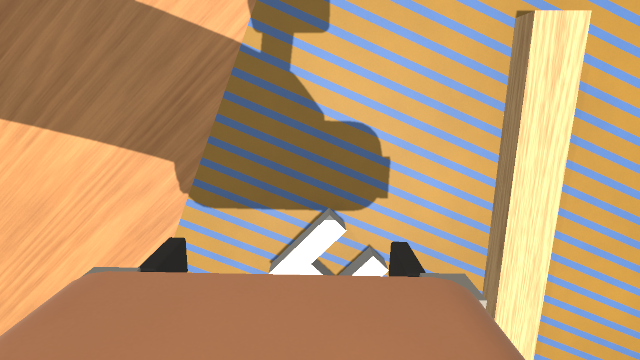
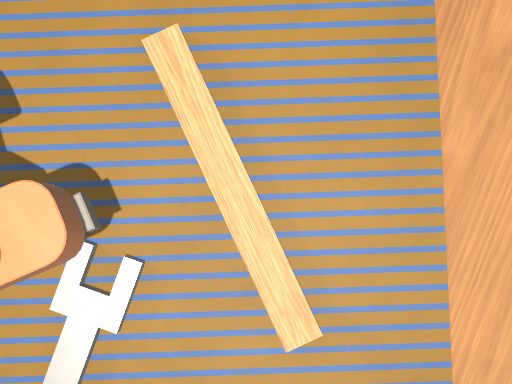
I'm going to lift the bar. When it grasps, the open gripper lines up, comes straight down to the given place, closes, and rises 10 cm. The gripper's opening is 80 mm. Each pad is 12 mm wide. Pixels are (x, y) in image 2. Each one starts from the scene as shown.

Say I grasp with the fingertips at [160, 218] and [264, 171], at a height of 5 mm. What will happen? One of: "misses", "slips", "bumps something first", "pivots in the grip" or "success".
success

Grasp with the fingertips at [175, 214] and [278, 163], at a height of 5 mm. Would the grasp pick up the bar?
Yes

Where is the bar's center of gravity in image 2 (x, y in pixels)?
[231, 186]
